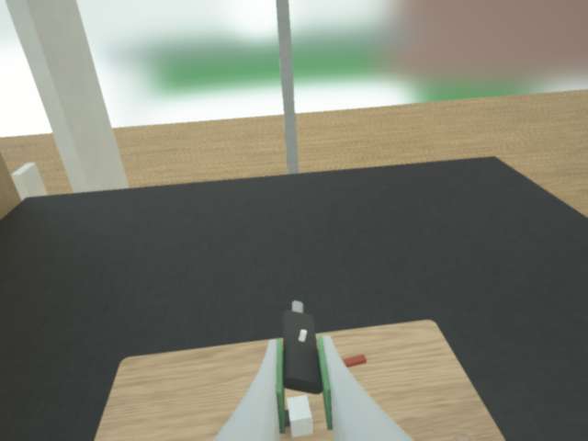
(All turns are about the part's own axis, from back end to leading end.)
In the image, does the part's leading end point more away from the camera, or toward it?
away
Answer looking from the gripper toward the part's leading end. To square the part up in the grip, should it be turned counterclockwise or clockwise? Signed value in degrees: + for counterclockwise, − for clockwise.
17
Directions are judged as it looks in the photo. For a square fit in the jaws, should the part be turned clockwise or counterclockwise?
counterclockwise
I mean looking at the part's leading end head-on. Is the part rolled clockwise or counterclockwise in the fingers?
counterclockwise
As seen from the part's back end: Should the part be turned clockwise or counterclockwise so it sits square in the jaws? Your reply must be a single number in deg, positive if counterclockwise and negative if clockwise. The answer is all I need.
17
